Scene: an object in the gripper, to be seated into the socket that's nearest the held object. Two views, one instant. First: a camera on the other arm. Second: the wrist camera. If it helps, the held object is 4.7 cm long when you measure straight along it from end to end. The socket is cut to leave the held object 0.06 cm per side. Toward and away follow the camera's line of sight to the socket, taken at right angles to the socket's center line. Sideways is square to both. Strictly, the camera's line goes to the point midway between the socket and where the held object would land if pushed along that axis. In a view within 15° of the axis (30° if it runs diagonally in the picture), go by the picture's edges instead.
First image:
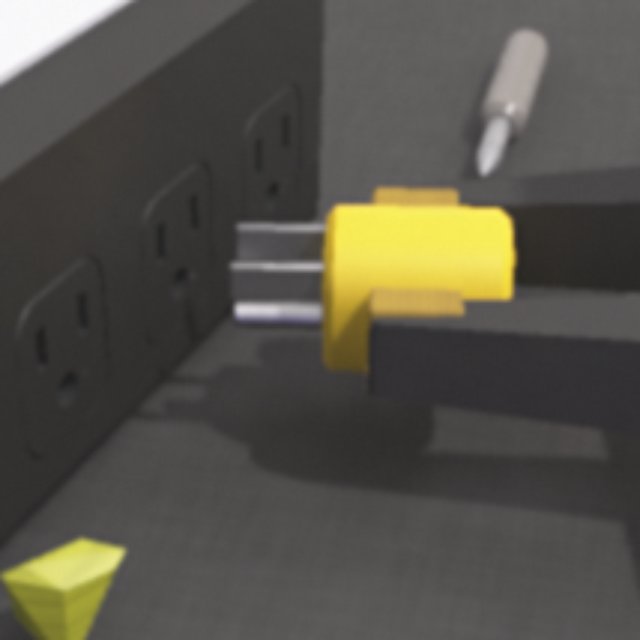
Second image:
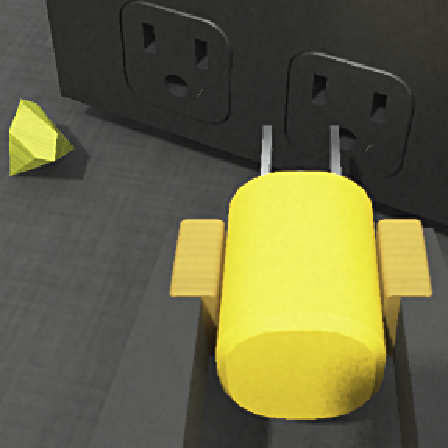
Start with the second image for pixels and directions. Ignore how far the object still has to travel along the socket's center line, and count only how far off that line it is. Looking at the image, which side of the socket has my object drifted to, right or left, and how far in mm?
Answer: Left, 4 mm
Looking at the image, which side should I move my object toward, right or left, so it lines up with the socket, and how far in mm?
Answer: Right, 4 mm
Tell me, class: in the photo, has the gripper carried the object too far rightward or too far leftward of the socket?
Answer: It has carried it too far leftward.
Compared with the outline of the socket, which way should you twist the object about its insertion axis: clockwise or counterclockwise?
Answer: Twist it clockwise.
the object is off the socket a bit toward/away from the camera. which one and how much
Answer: away, 2 mm
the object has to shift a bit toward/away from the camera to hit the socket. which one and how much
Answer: toward, 2 mm
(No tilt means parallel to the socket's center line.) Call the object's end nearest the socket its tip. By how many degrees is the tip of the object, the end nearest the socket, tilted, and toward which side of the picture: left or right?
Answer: 20.6° to the left
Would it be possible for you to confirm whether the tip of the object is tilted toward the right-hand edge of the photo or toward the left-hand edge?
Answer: It is tilted toward the left-hand edge.
